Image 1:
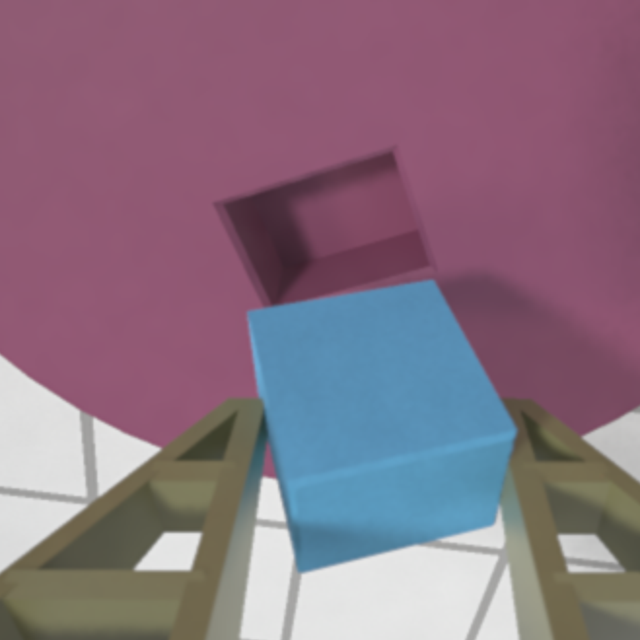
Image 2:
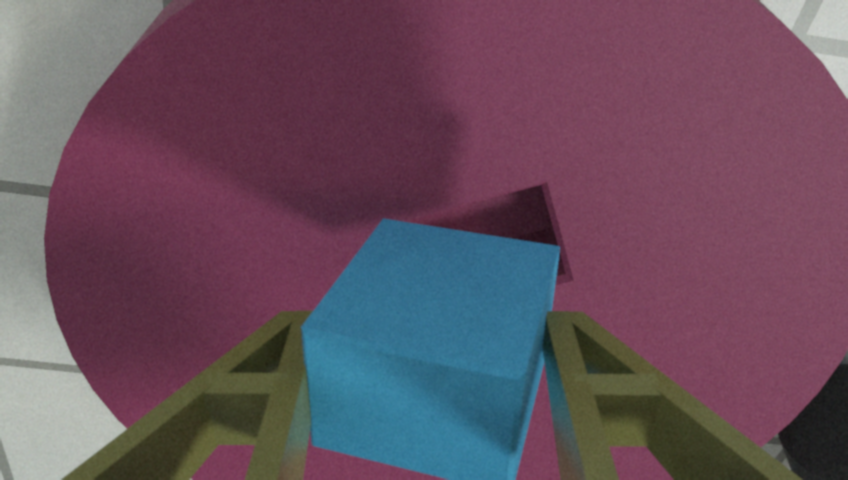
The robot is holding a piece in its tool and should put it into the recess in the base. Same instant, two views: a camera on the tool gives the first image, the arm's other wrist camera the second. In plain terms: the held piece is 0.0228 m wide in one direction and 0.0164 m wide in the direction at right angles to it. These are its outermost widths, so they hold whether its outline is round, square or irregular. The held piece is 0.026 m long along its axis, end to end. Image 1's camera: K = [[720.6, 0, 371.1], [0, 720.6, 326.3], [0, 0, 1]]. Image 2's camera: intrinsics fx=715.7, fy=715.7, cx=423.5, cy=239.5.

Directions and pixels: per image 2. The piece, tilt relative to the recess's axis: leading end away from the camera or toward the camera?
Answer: away
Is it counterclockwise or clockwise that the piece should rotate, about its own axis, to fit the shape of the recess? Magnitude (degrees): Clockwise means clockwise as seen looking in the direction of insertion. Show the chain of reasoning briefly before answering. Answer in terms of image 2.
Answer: Across its leading end, its midline runs from [389, 270] to [549, 298]
Matched to the recess, that would run from [393, 291] to [547, 276]
So it's rolled about 18° clockwise
Final answer: counterclockwise, 18 degrees
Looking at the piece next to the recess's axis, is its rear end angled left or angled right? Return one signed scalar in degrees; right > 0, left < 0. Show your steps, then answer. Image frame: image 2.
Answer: Leading end at [467, 284]
20 mm back along its center line: [422, 381]
If it were straight, that would be at [476, 405]
The difference has a component of 50.6 px left
At about 9.17 px/mm, that's 50.6 / 9.17 = 5.5 mm
Its rear end leans asin(5.5 / 20) = 16° that way, so its leading end points right
Final answer: -16
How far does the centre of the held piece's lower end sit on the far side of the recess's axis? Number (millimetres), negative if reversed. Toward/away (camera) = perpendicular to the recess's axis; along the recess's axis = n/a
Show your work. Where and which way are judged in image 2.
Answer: Image 2: leading end at [467, 284], recess at [477, 255]
Image 1: leading end at [342, 341], recess at [328, 238]
Let g be the gap along the axis, d the offset away from image 2's camera, and s the offset to the right in image 2
s ≈ -1.8 mm
In image 2 it looks 3.7 mm out along the axis: 0.63 g + 0.77 d + 0.01 s = 3.7
In image 1 it looks 12.6 mm out along the axis: 0.46 g - 0.85 d + 0.24 s = 12.6
Solving: g = 14.8 mm, d = -7.3 mm
Final answer: -7.3
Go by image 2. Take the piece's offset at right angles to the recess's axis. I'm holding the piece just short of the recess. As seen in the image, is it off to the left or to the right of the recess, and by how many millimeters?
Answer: To the left, 1.8 mm
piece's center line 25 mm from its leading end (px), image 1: [402, 504]
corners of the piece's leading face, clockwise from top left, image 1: [251, 311], [426, 281], [419, 368], [263, 399]
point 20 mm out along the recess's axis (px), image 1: [316, 318]
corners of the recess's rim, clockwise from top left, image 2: [383, 231], [542, 188], [566, 277], [421, 313]
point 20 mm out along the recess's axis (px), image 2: [486, 350]
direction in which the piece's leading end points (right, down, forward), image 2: [0.29, -0.47, 0.83]
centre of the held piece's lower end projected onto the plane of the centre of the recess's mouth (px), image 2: [462, 218]
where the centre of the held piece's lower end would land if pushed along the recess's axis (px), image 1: [348, 282]
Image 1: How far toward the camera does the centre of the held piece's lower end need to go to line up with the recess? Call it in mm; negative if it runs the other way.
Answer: 6.6
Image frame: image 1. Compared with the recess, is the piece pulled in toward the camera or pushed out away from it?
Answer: Pushed out
